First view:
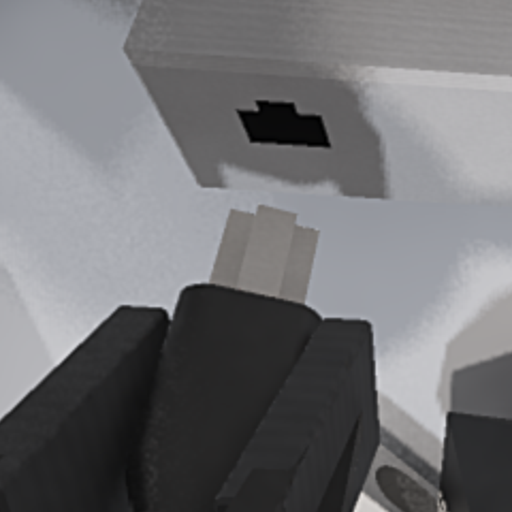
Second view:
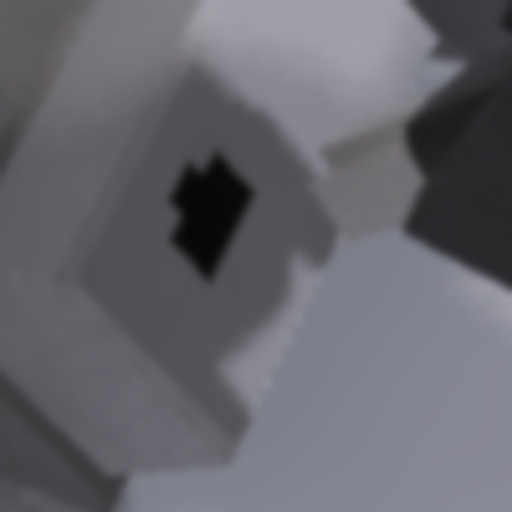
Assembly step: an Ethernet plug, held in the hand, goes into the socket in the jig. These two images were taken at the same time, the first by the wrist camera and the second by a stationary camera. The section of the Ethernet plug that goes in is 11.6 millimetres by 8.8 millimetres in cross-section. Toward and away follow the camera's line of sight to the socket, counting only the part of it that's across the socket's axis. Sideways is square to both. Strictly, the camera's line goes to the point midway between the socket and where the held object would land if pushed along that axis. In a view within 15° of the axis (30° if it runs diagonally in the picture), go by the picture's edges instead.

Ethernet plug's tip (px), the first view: (273, 233)
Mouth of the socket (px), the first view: (284, 129)
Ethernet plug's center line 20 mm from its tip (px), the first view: (243, 351)
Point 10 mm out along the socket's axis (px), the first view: (270, 183)
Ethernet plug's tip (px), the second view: (359, 186)
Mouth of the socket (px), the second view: (212, 216)
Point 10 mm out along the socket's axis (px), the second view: (286, 204)
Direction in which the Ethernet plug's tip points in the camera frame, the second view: [-0.53, 0.23, 0.82]
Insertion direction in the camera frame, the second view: [-0.60, 0.09, 0.80]
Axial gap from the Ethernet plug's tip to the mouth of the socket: 18 mm
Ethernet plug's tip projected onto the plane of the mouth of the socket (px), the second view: (225, 208)
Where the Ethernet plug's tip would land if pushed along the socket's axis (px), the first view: (299, 134)
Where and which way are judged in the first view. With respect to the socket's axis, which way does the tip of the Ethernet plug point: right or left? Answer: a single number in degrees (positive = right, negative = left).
0
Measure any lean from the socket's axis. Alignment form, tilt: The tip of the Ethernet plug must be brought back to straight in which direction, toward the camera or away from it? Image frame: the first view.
The tip must be brought back 9° toward the camera.
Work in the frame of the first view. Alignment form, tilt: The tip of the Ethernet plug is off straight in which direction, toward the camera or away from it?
The tip is off straight by 9° away from the camera.
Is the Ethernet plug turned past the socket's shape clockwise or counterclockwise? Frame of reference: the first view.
clockwise
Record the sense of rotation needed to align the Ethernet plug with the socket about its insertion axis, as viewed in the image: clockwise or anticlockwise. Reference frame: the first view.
anticlockwise
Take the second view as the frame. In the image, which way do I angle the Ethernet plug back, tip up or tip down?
Tip up
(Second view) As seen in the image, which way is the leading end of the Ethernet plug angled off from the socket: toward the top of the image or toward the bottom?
bottom
